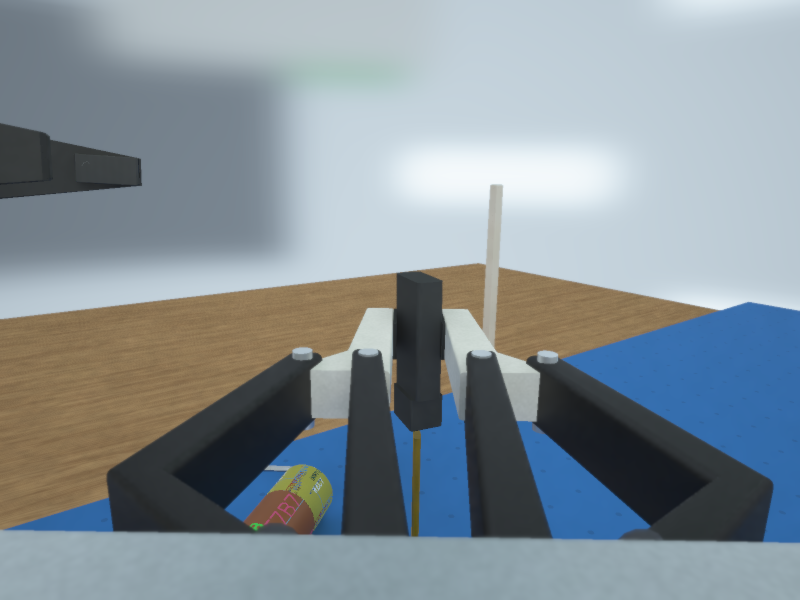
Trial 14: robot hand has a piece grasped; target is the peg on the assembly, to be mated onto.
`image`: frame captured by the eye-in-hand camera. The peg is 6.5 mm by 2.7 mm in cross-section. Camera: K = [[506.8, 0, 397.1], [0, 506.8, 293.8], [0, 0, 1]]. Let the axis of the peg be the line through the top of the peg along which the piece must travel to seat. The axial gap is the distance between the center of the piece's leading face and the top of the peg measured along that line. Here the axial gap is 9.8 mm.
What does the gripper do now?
Twist the piece 22 degrees clockwise, as seen from its top. Shift the piece 7.9 mm farther from the camera. Then guide it straight on.
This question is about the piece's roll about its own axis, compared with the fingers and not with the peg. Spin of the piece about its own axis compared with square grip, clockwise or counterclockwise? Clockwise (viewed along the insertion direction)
counterclockwise
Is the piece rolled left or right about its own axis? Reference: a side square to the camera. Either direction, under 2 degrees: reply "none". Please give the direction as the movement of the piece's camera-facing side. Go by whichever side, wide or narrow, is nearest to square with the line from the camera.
right
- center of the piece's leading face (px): (417, 419)
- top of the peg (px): (417, 434)
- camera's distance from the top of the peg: 18.5 cm
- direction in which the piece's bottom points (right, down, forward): [0.00, 0.97, 0.22]
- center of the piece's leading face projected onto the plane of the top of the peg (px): (416, 446)
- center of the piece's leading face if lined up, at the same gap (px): (417, 408)
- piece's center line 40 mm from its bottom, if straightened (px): (419, 302)
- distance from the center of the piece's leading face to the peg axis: 7.9 mm
